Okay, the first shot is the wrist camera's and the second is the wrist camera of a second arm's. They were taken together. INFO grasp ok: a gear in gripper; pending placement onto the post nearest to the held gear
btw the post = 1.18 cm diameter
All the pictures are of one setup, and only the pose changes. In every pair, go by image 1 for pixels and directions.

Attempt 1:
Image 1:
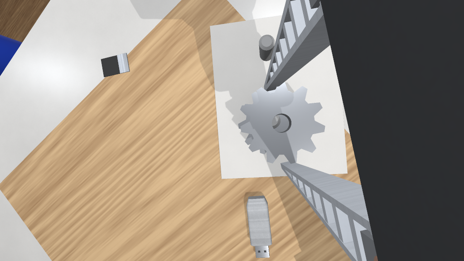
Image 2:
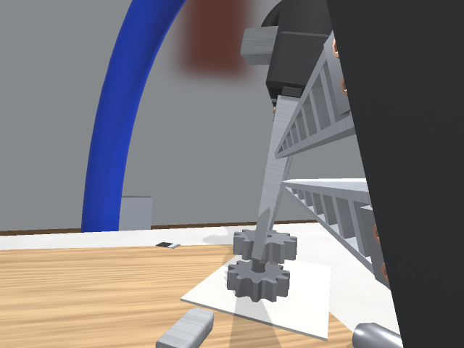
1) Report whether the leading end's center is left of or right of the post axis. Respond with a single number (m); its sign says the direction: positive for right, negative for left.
+0.005
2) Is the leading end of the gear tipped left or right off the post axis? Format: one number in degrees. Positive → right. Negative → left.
0
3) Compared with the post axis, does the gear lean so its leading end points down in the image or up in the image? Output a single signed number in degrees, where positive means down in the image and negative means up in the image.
0
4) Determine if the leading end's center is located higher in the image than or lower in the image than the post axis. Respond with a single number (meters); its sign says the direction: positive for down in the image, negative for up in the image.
+0.002
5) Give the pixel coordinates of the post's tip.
(272, 120)

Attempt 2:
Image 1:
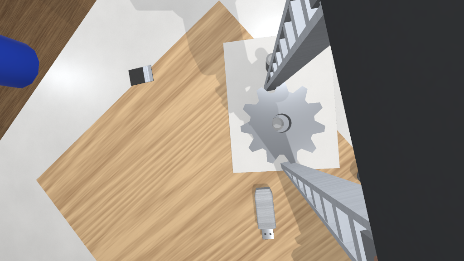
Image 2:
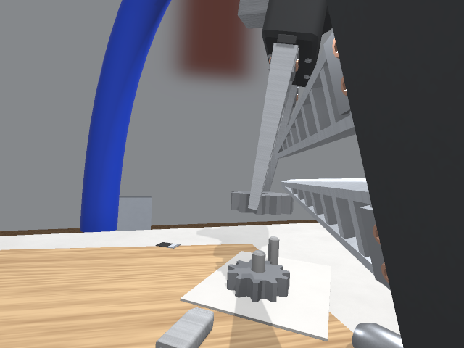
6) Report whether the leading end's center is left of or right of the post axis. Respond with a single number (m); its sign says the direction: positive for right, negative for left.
0.000
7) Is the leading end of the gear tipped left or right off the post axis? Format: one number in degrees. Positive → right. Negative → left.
0
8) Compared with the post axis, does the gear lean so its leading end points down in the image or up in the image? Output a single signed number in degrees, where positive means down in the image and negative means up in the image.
0
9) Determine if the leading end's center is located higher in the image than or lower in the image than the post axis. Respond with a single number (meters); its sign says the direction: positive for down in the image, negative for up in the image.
0.000
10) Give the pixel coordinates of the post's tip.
(277, 123)

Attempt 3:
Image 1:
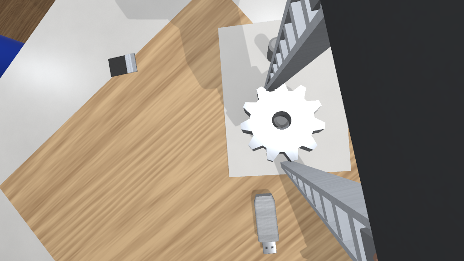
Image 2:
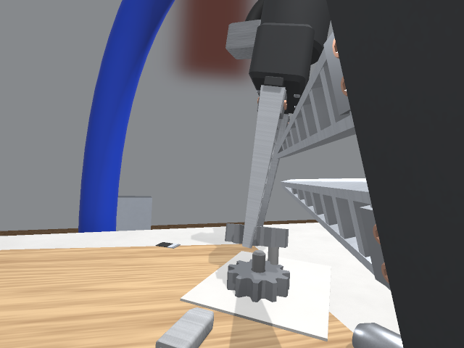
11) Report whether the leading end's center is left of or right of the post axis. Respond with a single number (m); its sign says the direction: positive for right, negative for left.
-0.002
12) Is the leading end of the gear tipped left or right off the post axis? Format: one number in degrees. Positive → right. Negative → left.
+2
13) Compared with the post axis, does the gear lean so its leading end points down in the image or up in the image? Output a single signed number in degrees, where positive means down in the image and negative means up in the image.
+11
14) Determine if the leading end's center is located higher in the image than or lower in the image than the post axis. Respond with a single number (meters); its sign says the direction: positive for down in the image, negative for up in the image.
+0.004
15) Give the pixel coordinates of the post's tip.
(282, 119)

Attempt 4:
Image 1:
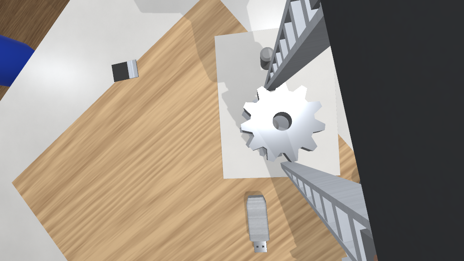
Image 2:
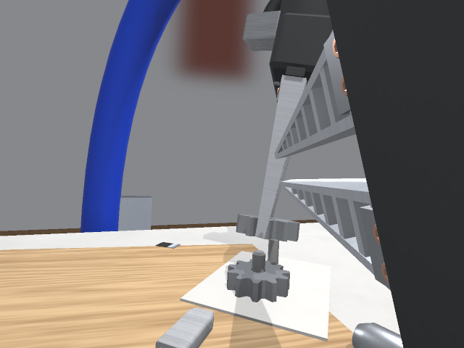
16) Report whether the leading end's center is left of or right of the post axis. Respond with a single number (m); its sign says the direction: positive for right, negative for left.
+0.006
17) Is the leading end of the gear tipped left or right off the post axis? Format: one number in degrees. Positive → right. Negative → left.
-2
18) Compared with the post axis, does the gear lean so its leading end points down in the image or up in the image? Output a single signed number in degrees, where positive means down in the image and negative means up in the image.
+7
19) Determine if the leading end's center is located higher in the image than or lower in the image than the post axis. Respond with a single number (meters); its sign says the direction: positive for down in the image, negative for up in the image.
-0.001
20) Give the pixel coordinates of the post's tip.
(271, 126)

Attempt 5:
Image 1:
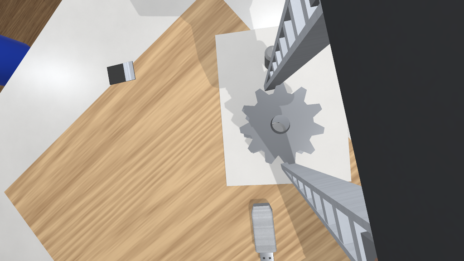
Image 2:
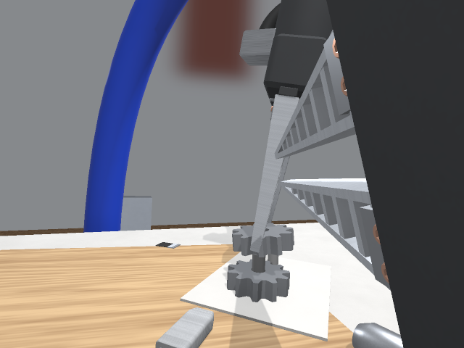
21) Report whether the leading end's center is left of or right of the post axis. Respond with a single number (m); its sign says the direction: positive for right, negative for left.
+0.002
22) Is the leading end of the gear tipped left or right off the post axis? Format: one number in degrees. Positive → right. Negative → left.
+5
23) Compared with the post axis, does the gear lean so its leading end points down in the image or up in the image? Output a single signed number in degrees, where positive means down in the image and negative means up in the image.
-4
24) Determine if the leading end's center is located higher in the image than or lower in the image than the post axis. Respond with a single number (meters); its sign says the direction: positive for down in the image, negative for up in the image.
-0.005
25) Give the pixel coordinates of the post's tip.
(278, 130)
